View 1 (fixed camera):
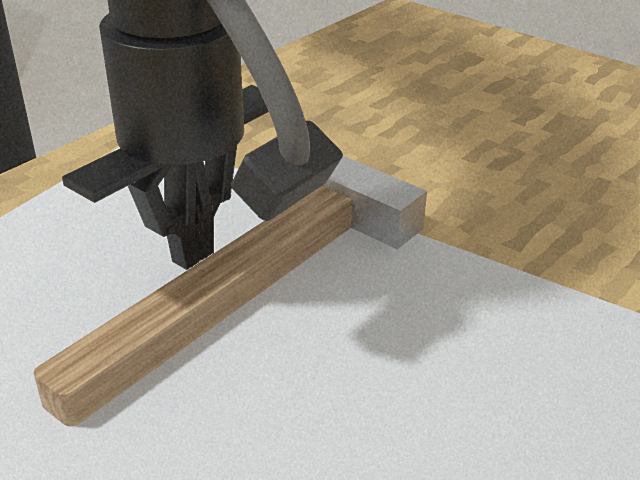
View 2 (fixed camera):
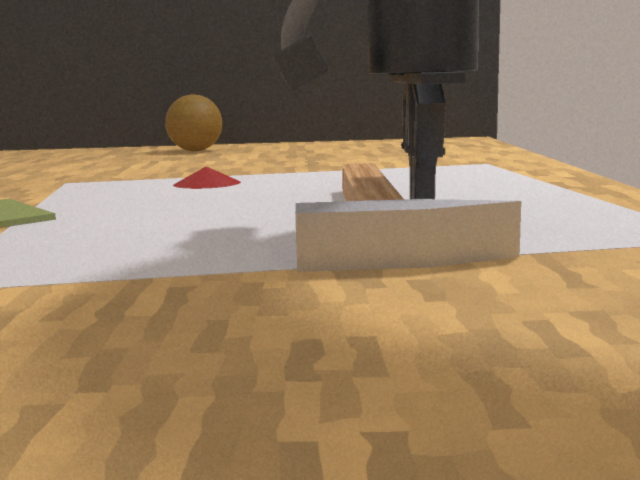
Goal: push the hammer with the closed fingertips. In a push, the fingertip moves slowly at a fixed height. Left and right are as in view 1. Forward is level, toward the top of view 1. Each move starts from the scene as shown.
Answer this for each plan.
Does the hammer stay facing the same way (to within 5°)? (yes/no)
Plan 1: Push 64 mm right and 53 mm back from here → no
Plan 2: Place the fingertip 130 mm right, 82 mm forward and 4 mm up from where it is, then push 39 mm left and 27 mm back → yes
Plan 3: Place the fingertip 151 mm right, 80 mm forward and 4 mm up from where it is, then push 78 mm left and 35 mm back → yes
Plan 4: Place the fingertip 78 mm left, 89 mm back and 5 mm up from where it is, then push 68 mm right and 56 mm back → no
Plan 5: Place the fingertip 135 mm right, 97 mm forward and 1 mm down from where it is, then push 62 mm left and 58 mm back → yes
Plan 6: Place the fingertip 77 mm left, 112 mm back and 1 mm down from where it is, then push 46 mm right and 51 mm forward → yes
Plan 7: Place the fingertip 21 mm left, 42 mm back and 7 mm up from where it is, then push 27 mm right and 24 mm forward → yes
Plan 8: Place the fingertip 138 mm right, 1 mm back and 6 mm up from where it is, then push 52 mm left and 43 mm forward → yes
